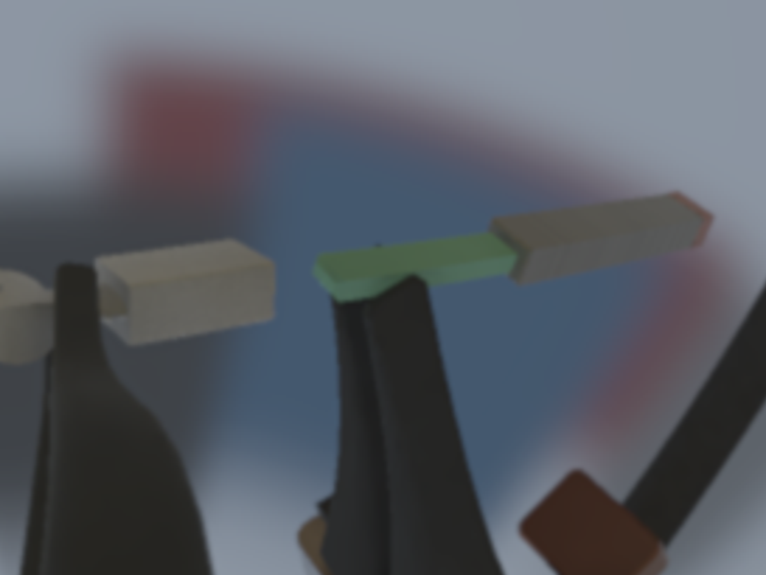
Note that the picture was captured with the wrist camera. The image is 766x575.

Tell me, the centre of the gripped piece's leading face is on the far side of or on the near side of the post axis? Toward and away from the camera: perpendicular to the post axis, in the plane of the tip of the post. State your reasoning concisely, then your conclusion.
Leading end at (252, 278), post at (323, 278)
Gap along the axis ≈ 19.2 mm
Pushed straight on, it lands at (343, 266)
Its miss has a component of 21.5 px to the near side
Scale that way ≈ 3.31 px/mm
Offset = 21.5 / 3.31 = 6.5 mm
So: near side
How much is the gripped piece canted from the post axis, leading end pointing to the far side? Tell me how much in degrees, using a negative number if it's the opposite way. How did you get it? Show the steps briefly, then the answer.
Leading end at (252, 278)
30 mm back along its center line: (81, 304)
If it were straight, that would be at (84, 295)
The difference has a component of 3.9 px to the far side
At about 2.35 px/mm, that's 3.9 / 2.35 = 1.7 mm
Its tail end leans asin(1.7 / 30) = 3° that way, so its leading end points to the near side
So: -3
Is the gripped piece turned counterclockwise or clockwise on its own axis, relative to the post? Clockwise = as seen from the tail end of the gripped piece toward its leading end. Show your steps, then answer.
Across its leading end, its midline runs from (251, 305) to (253, 249)
Matched to the post, that would run from (247, 301) to (258, 253)
So it's rolled about 17° counterclockwise
So: counterclockwise
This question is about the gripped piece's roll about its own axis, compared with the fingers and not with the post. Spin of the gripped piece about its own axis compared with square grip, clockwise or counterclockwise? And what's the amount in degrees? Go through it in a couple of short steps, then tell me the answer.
Across its leading end, its midline runs from (251, 305) to (253, 249)
Square in the fingers, that would run from (247, 301) to (258, 253)
So it's rolled about 17° counterclockwise
So: 17° counterclockwise
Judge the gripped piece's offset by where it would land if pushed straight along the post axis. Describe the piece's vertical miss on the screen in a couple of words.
Too far up
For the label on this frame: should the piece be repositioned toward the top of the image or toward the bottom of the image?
Bottom
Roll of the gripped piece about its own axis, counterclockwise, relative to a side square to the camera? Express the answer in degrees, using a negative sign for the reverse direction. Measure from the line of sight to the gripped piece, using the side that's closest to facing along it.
-22
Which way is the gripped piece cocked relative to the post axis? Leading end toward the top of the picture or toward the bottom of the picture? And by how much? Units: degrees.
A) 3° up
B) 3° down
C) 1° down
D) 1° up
A
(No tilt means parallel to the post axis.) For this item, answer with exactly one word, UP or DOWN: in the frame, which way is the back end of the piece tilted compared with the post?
DOWN
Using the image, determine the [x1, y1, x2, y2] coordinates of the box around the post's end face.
[312, 262, 335, 293]
